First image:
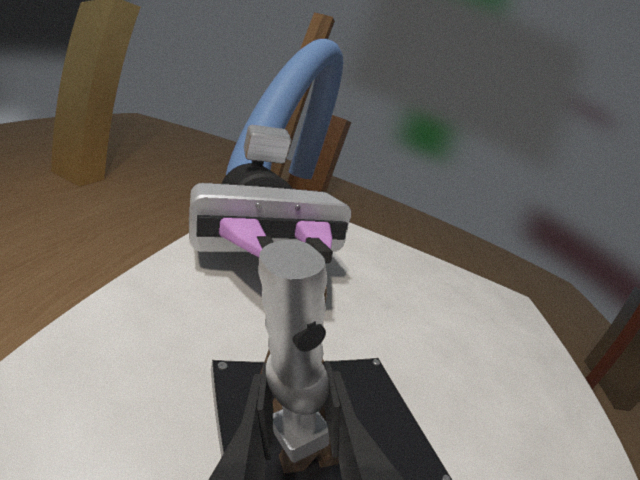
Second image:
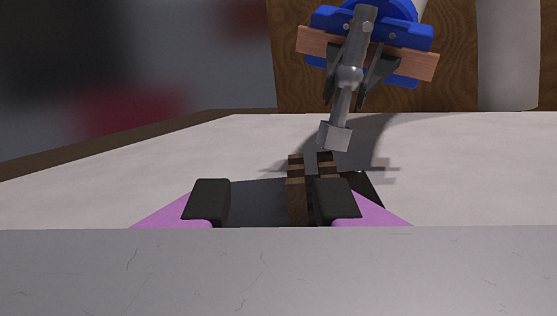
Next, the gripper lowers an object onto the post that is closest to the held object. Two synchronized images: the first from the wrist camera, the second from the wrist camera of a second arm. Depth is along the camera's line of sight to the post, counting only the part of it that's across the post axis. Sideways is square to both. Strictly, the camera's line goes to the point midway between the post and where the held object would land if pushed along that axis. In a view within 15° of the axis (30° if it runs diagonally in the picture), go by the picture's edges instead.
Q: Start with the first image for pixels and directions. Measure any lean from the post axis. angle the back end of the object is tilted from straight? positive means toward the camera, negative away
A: +13°
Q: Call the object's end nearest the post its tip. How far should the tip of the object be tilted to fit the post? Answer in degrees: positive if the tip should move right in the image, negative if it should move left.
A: -13°
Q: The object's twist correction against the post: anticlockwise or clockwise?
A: The twist correction is clockwise.
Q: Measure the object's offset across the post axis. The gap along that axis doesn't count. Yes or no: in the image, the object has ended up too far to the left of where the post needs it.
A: Yes
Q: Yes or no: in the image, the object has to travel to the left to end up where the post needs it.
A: No
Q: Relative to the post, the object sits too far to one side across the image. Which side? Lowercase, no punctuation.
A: left
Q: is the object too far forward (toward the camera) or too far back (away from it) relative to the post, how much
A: too far forward, 3 mm
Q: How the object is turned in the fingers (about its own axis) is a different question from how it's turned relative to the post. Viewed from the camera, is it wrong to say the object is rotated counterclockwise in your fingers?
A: No
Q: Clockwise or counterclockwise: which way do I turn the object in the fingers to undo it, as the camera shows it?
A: clockwise
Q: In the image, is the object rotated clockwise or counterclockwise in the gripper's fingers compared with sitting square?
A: counterclockwise
